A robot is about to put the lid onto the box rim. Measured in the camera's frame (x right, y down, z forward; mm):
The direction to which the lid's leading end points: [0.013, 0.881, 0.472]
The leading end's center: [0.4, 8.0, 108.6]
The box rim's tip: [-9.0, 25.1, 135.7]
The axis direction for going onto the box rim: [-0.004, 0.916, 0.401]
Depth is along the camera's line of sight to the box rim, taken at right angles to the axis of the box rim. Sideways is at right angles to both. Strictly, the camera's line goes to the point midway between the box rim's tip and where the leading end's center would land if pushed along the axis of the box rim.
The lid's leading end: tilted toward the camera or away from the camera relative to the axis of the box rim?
away
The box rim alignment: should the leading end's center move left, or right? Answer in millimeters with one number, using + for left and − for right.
8.6
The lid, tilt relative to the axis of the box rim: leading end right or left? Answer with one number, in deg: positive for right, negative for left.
1
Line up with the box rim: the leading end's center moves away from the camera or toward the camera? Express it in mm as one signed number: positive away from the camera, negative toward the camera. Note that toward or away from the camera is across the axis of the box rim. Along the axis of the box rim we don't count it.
18.3
